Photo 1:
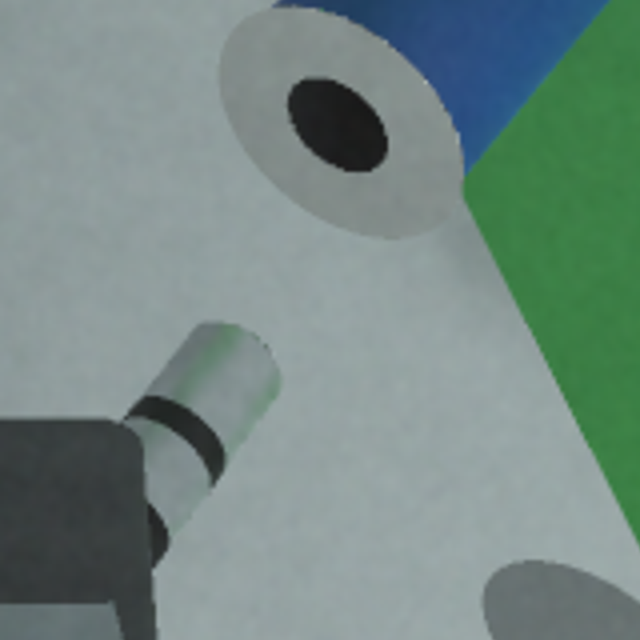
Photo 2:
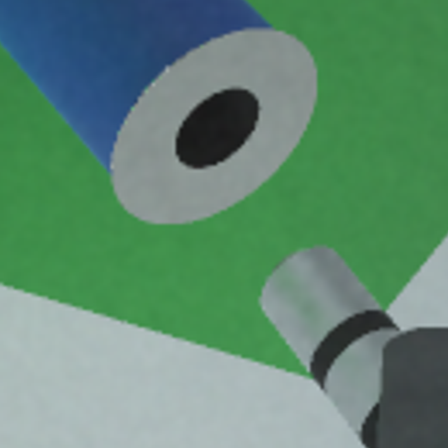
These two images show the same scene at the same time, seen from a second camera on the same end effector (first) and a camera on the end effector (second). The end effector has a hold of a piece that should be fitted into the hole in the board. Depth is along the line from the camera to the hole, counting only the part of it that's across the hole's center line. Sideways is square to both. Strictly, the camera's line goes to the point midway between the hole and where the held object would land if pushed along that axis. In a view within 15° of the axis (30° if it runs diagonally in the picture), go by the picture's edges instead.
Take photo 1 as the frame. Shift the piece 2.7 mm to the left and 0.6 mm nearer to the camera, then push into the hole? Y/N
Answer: No. Swing the piece's back end 3° to the left, pivoting on its tip. Then make that move, and push it straight in.
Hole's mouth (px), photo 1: (337, 124)
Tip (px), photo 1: (243, 352)
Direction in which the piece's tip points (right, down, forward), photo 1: [0.56, -0.55, 0.62]
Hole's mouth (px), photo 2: (217, 127)
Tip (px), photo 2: (294, 273)
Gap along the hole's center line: 9.6 mm
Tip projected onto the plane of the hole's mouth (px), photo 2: (165, 128)
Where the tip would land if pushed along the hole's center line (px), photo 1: (388, 182)
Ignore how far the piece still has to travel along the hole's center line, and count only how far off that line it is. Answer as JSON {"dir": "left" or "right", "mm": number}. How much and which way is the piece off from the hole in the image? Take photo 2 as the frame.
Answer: {"dir": "left", "mm": 1.6}
